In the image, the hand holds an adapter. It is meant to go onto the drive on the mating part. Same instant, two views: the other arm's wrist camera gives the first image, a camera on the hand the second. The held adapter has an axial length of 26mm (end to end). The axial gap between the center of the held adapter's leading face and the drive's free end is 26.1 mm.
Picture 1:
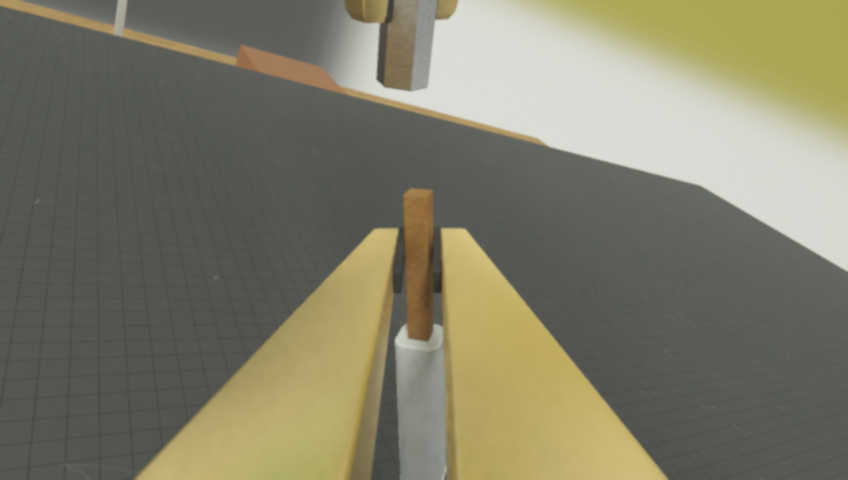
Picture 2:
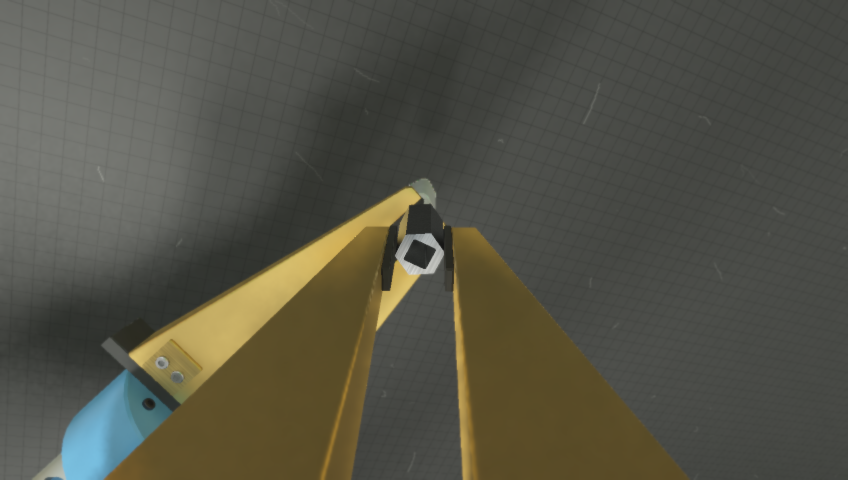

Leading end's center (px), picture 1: (401, 84)
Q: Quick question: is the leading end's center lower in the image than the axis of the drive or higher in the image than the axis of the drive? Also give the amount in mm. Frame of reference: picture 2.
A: 8.1 mm higher
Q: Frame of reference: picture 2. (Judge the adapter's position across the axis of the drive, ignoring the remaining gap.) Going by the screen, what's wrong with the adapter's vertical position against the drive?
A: It's high
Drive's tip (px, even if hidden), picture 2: (414, 230)
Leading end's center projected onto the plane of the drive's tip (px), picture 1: (404, 183)
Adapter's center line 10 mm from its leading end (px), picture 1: (405, 43)
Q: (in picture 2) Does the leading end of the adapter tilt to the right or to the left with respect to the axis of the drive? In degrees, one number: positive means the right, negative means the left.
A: 0
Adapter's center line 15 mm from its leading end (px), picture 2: (420, 239)
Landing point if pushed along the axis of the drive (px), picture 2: (423, 208)
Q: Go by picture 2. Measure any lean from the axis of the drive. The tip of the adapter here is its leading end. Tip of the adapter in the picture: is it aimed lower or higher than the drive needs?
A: higher
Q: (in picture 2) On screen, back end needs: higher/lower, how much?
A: Higher, 9°
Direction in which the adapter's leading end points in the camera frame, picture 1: [-0.11, 0.87, 0.49]
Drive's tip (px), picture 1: (418, 193)
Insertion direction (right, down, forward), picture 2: [0.02, -0.22, 0.98]
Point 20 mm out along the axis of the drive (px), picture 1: (417, 114)
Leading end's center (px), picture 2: (421, 221)
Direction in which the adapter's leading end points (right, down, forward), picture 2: [0.01, -0.37, 0.93]
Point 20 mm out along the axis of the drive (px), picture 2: (412, 242)
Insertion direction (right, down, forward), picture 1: [0.01, 0.91, 0.40]
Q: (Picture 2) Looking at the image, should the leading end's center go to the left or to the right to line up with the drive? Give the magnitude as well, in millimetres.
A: 3.2 mm left
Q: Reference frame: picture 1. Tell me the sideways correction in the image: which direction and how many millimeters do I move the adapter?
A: Right, 3.6 mm
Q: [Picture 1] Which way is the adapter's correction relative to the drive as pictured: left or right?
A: Right
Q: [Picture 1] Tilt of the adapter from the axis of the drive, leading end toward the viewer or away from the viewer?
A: Away
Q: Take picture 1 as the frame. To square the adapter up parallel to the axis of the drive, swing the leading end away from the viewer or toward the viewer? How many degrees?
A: 6° toward
